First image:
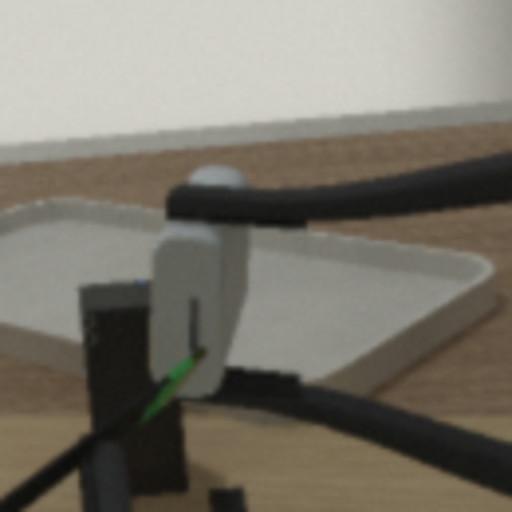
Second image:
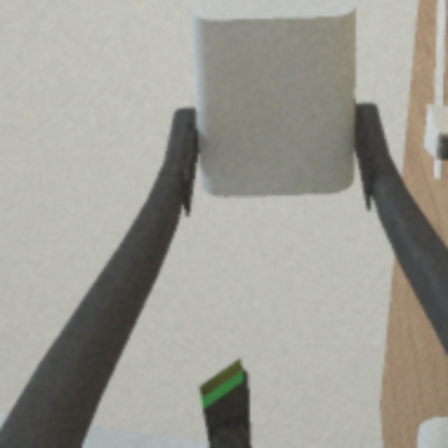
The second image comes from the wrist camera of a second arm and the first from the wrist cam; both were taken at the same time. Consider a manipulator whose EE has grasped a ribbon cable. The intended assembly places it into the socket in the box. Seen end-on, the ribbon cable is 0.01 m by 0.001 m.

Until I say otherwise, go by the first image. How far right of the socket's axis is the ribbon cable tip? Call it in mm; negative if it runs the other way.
1.8
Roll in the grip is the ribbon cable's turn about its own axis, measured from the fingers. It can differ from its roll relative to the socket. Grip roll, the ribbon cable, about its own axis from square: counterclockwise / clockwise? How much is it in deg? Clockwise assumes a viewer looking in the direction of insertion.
clockwise, 32°
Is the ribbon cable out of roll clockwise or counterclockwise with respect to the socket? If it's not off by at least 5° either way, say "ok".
clockwise
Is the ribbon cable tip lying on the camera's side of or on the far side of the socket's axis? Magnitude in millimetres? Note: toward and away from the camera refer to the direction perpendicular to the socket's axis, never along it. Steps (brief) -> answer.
The first image: tip at (189, 371), socket at (193, 326)
The second image: tip at (220, 374), socket at (283, 180)
Let g be the gap along the axis, d the offset away from the first image's camera, and s the offset to the right in the first image
s ≈ 1.8 mm
In the first image it looks 6.1 mm out along the axis: 0.46 g + 0.89 d - 0.01 s = 6.1
In the second image it looks 38.1 mm out along the axis: 0.78 g - 0.19 d + 0.6 s = 38.1
Solving: g = 43.6 mm, d = -15.7 mm
=> camera's side, 15.7 mm
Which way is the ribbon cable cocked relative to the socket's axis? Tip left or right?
right
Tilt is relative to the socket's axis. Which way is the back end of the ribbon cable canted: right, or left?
It's canted left.
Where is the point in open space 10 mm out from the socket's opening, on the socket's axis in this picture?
(184, 351)
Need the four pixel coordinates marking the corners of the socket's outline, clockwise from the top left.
(190, 298), (198, 299), (197, 353), (189, 352)
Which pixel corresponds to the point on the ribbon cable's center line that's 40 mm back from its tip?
(17, 501)
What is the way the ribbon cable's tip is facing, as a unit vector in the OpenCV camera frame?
[0.62, -0.20, 0.76]
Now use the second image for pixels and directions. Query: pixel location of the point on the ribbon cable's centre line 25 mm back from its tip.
(225, 416)
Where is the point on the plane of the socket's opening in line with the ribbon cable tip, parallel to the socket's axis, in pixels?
(210, 204)
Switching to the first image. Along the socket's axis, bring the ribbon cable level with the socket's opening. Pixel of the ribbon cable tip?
(231, 254)
